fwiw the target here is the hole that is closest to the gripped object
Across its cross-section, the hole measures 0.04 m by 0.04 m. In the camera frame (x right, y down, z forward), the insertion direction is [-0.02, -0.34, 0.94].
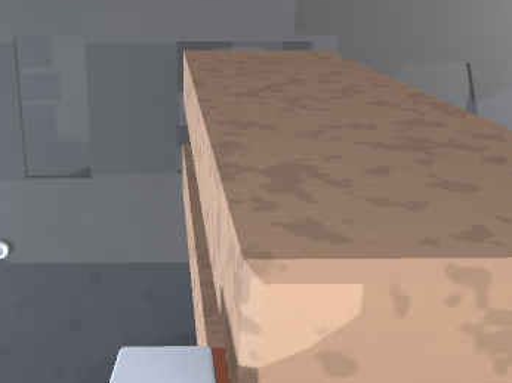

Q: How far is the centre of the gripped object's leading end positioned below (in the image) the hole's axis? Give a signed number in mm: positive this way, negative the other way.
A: -1
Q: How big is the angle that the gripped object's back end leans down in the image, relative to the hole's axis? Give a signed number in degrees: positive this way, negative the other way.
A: 0
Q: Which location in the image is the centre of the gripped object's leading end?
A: (252, 121)
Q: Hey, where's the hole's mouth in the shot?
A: (243, 109)
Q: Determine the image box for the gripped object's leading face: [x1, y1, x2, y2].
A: [186, 54, 321, 182]
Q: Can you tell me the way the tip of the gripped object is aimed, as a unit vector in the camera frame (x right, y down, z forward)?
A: [-0.02, -0.34, 0.94]
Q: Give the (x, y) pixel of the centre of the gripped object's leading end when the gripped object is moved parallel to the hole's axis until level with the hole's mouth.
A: (242, 105)
